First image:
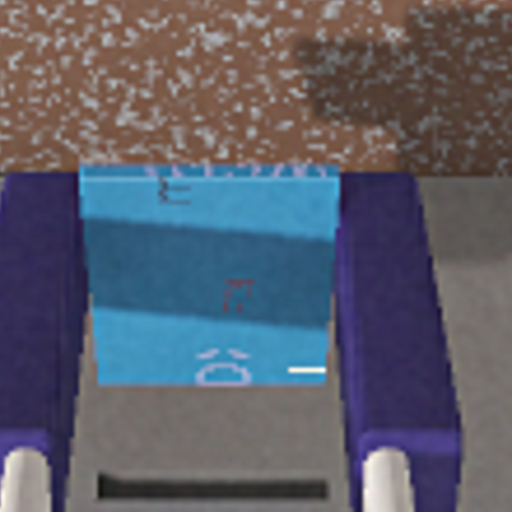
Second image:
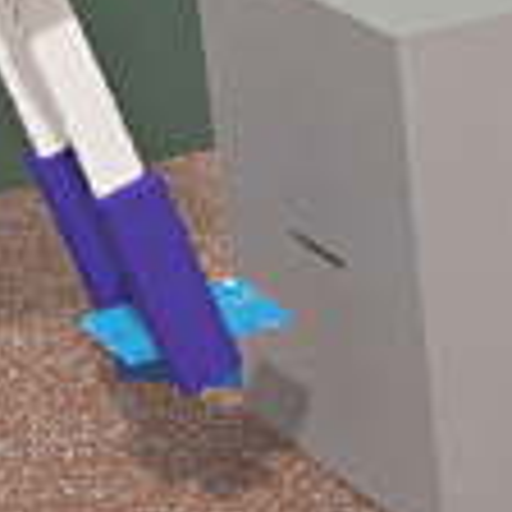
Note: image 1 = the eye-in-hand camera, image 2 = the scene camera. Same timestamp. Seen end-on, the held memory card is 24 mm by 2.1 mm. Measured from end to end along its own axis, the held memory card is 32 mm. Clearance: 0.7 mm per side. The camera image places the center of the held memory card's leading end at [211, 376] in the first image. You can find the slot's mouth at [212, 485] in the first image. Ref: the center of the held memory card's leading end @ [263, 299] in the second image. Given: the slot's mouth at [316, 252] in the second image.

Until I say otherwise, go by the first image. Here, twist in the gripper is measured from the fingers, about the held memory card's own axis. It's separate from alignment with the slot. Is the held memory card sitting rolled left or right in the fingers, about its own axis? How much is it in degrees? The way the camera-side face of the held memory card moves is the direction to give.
0°
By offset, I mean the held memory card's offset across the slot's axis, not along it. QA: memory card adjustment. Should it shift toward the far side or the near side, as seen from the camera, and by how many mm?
Near side, 6 mm
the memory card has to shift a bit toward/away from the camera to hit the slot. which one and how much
toward, 6 mm
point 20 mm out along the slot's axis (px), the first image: [211, 378]
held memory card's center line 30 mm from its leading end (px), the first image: [209, 185]
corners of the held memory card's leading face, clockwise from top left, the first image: [99, 368], [323, 368], [324, 384], [98, 384]
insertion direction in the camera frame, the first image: [0.00, 0.64, 0.76]
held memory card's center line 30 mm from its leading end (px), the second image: [114, 338]
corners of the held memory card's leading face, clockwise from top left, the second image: [237, 276], [289, 311], [290, 322], [238, 287]
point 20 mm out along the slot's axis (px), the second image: [219, 277]
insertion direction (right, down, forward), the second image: [0.85, -0.21, 0.47]
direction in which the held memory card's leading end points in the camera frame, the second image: [0.85, -0.21, 0.47]
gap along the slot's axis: 12 mm
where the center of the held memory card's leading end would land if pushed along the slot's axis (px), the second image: [320, 284]
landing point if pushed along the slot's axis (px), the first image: [212, 438]
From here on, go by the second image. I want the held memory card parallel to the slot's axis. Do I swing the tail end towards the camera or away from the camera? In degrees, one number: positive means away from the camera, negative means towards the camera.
0
